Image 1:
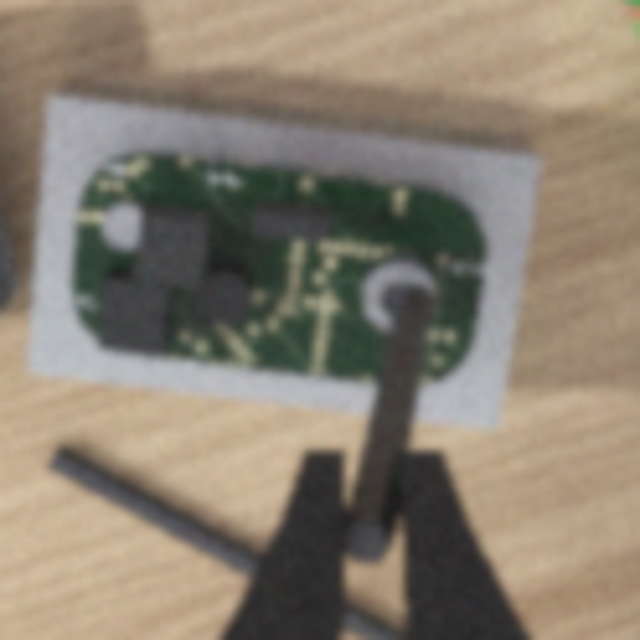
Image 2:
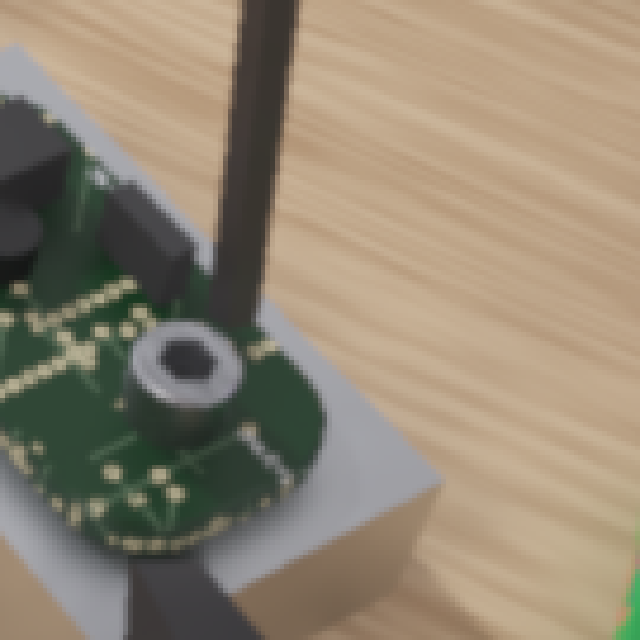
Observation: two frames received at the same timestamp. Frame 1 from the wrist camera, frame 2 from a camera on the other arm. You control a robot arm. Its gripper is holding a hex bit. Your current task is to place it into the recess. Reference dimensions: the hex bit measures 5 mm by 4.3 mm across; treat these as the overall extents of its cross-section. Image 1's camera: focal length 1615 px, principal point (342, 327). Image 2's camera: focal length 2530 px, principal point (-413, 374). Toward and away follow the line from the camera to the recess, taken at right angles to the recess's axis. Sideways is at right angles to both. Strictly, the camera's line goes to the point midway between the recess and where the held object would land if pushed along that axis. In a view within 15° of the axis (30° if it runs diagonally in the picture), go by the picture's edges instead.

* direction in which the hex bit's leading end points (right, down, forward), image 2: [0.11, 0.65, 0.75]
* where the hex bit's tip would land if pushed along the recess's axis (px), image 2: (217, 363)
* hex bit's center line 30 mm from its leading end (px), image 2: (263, 63)
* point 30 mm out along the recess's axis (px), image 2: (256, 131)
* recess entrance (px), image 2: (187, 360)
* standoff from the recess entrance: 7.3 mm
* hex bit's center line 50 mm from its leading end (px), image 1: (383, 458)
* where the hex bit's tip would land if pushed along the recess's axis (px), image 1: (414, 285)
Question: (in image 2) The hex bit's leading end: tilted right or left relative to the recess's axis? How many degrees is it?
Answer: right, 7°
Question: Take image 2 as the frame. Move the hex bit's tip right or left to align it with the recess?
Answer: left
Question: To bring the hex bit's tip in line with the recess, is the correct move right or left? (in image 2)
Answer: left
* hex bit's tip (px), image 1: (416, 299)
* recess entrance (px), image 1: (400, 299)
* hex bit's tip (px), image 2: (233, 311)
